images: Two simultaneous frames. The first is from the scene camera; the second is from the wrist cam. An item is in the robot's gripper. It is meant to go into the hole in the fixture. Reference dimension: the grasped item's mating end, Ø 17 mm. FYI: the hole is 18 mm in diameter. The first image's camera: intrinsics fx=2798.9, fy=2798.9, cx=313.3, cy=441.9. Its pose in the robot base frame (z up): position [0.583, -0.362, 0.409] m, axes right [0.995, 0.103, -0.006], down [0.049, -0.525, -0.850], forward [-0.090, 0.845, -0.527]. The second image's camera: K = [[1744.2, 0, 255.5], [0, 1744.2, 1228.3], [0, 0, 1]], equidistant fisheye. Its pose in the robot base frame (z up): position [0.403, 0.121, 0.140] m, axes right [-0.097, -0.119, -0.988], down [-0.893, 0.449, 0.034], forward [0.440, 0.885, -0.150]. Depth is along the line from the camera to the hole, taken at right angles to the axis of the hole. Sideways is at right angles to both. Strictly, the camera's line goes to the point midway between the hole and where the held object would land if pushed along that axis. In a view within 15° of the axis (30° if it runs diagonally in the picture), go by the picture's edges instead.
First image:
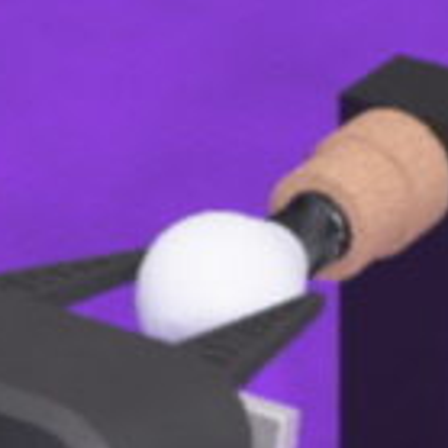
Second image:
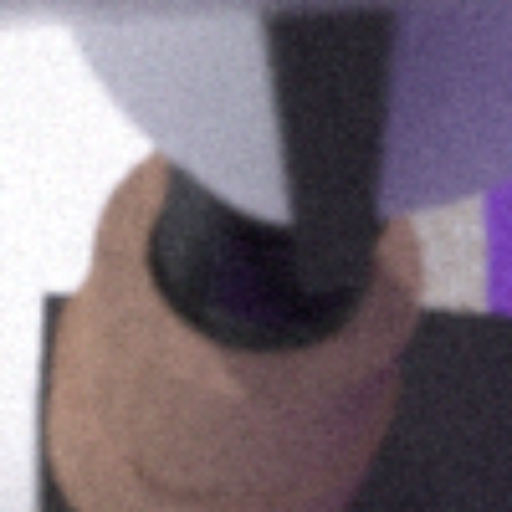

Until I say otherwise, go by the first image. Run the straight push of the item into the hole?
Yes. It's lined up and straight, so slide it straight in.
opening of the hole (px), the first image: x=318, y=226
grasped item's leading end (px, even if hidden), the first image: x=316, y=229
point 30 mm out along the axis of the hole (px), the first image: x=243, y=280
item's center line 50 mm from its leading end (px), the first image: x=188, y=318
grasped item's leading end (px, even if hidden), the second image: x=263, y=247
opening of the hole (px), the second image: x=260, y=258
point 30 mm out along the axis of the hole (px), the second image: x=332, y=32
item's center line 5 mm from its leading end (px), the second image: x=272, y=215
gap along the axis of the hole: 1 mm
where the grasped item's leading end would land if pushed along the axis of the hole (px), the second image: x=261, y=255
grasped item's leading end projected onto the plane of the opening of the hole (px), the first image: x=319, y=227
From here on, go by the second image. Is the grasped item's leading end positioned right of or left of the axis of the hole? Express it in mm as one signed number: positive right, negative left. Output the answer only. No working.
0
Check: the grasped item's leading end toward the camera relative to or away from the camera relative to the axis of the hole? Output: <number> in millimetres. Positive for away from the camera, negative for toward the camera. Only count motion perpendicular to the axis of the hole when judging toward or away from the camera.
0
